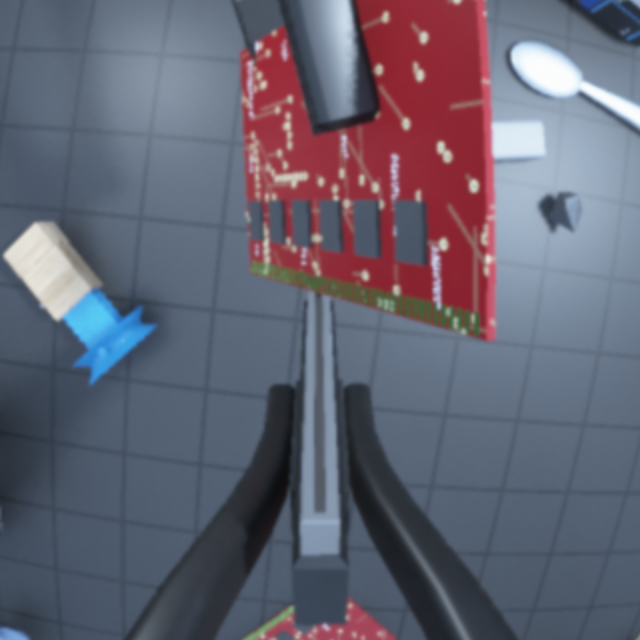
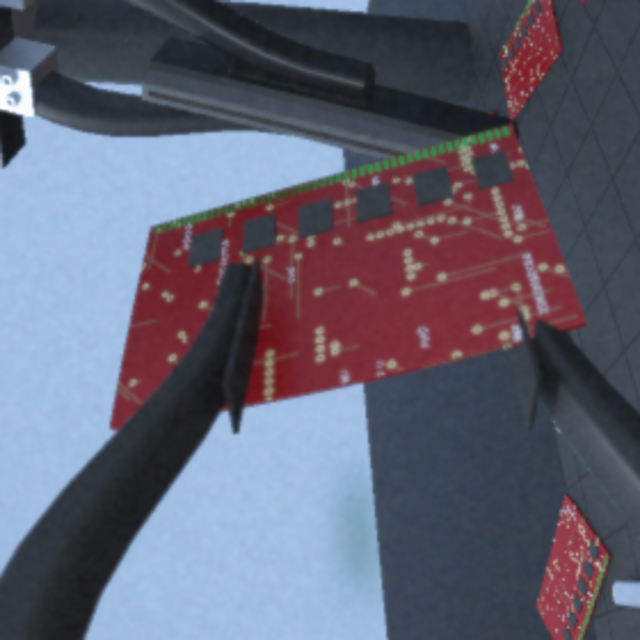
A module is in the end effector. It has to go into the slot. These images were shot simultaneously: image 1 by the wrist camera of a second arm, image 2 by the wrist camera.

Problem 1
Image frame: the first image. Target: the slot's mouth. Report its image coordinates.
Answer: (319, 359)
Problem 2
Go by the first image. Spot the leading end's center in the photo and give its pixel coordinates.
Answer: (335, 296)
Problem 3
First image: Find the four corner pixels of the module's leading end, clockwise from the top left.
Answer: (253, 274), (259, 274), (483, 336), (476, 338)
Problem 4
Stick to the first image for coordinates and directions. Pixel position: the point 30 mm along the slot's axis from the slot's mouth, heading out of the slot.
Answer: (318, 224)
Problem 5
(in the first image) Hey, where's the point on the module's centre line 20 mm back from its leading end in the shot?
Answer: (331, 202)
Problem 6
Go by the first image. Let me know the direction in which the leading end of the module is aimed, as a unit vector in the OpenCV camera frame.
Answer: [0.04, 0.98, 0.18]
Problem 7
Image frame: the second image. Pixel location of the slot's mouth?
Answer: (320, 134)
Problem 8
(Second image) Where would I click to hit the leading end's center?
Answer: (323, 179)
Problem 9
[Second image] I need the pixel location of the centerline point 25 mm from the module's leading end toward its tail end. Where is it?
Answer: (325, 249)
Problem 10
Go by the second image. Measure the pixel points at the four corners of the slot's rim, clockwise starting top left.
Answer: (155, 91), (494, 175), (491, 180), (155, 97)
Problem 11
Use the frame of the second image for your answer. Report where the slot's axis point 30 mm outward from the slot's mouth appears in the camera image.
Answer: (293, 209)
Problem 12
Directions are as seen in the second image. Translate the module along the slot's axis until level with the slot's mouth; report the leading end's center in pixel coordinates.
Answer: (333, 149)
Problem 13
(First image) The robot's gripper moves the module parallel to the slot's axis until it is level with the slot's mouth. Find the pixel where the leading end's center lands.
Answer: (335, 350)
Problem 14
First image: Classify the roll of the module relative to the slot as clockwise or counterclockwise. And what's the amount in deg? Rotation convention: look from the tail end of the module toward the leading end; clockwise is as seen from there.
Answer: 27° counterclockwise
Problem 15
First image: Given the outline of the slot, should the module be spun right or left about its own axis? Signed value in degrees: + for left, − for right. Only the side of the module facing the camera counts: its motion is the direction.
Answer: 27
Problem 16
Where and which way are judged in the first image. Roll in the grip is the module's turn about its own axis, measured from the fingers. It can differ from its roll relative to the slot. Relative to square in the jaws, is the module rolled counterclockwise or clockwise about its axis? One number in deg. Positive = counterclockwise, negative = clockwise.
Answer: 15
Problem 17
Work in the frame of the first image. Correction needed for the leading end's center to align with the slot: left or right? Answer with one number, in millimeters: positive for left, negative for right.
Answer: 3.5
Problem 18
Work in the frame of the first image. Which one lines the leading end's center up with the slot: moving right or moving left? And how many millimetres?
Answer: 3.5 mm left
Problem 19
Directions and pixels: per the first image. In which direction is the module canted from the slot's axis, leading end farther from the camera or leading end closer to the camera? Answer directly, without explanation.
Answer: Closer
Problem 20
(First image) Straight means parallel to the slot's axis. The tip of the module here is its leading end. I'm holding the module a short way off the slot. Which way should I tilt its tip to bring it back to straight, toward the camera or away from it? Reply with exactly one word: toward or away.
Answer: away
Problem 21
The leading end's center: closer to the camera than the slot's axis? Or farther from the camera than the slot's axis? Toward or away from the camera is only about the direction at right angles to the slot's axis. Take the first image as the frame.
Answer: Farther
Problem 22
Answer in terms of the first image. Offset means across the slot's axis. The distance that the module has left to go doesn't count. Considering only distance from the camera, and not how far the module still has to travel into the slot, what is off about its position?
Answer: It is too far from the camera
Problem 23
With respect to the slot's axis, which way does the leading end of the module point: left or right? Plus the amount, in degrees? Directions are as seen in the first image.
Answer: 2° right
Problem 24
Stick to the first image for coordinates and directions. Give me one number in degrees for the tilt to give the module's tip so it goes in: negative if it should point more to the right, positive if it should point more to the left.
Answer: +2°
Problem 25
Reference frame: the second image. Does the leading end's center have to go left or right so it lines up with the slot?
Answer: Left
